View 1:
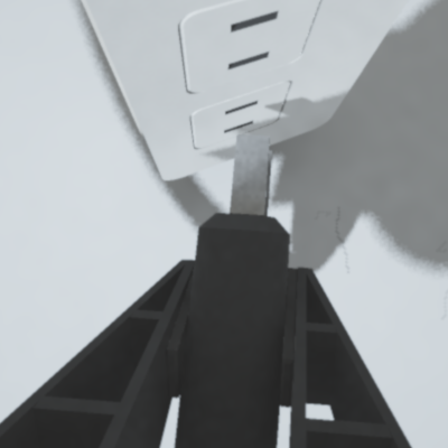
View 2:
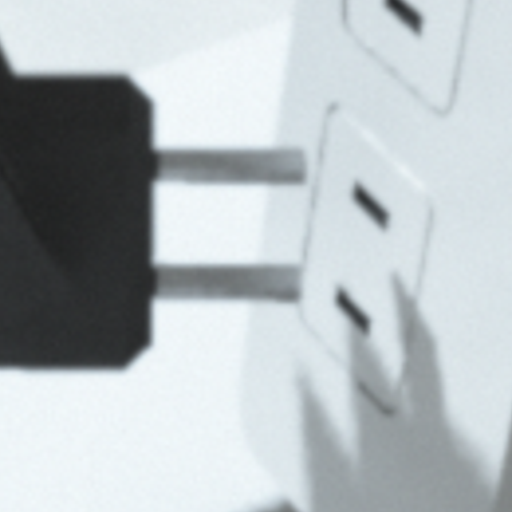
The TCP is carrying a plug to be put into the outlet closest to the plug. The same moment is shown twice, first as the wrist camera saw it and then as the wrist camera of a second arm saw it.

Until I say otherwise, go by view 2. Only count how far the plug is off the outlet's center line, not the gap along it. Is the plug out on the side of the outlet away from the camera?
No
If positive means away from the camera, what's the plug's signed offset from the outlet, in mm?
-3.3 mm
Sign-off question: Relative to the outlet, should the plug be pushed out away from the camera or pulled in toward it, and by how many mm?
Out away from the camera, 3.3 mm
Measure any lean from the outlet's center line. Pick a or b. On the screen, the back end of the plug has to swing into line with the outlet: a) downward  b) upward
a
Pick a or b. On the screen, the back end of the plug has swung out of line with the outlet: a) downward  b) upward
b
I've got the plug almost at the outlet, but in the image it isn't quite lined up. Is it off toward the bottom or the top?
top
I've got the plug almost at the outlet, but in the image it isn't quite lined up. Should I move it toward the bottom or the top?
bottom
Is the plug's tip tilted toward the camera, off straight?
Yes.
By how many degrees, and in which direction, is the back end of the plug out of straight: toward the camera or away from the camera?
24°, away from the camera
